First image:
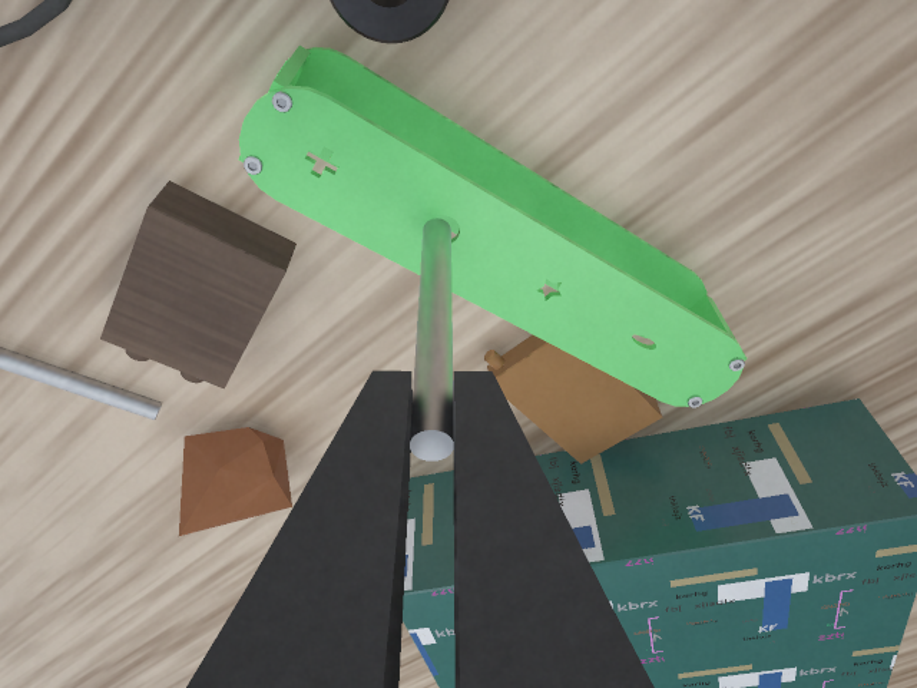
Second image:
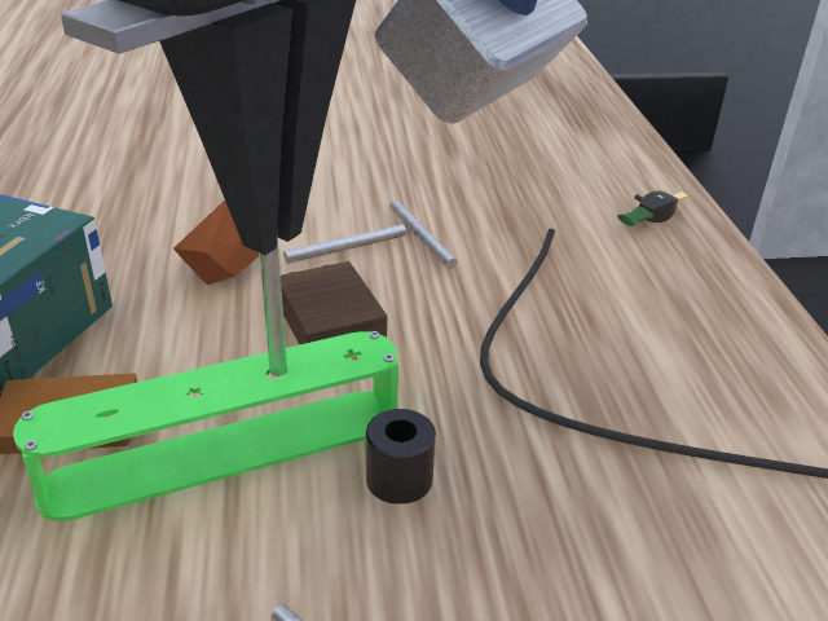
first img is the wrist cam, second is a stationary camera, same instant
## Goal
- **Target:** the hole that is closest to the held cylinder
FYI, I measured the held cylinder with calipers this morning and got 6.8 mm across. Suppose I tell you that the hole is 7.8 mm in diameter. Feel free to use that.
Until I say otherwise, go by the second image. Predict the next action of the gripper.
Shift the held cylinder 1.1 mm left and 1.2 mm closer to the camera. Then push it straight in.
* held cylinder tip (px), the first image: [437, 231]
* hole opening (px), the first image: [443, 230]
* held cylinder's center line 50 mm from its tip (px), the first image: [433, 362]
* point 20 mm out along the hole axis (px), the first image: [443, 274]
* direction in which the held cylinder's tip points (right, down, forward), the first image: [-0.01, -0.60, 0.80]
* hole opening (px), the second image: [275, 373]
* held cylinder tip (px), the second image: [278, 370]
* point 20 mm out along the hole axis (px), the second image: [272, 332]
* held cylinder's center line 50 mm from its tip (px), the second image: [270, 263]
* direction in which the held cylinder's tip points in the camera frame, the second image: [-0.03, 0.81, 0.59]
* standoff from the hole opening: 0.2 mm
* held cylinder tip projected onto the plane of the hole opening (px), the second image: [278, 371]
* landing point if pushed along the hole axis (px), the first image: [437, 230]
